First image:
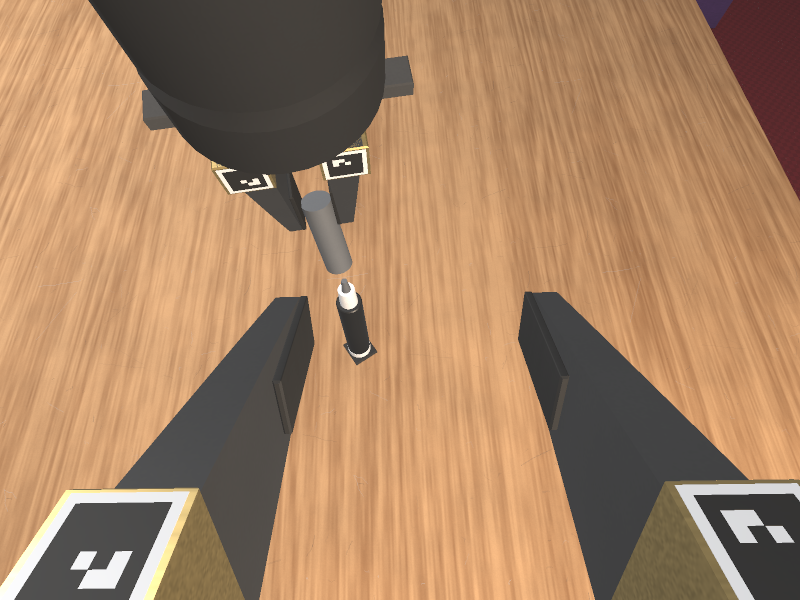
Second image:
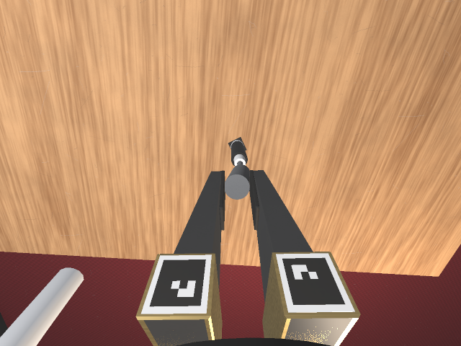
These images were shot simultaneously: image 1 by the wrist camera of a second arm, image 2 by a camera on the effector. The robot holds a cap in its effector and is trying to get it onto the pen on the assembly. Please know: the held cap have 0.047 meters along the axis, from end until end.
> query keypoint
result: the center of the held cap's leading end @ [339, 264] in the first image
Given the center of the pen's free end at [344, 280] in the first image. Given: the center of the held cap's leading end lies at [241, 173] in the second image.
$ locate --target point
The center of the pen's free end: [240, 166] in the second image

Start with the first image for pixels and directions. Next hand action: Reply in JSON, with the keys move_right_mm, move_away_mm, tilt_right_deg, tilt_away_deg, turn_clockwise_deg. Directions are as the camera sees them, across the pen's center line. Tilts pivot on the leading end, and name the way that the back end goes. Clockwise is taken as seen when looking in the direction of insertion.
{"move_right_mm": 0.5, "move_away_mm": 0.3, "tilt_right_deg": 5, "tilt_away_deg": -9, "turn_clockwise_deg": 0}

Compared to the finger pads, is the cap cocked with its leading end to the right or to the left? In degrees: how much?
Right, 5°

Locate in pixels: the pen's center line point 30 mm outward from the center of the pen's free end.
[337, 251]

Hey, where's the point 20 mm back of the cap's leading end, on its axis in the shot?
[330, 239]

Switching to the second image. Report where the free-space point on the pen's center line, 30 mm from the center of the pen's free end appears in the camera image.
[242, 178]

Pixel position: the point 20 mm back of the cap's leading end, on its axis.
[239, 178]

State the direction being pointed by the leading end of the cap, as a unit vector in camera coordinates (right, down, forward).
[0.10, -0.17, 0.98]

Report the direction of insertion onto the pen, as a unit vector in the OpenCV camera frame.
[0.00, -0.31, 0.95]

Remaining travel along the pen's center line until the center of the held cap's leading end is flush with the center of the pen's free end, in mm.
18 mm

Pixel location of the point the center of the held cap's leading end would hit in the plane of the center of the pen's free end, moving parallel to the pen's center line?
[240, 167]

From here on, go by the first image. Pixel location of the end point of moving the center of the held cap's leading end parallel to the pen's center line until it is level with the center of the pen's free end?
[343, 281]

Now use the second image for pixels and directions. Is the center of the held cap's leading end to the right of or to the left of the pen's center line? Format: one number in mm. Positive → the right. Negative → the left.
-1

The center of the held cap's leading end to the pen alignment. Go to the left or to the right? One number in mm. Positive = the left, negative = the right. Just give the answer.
-1
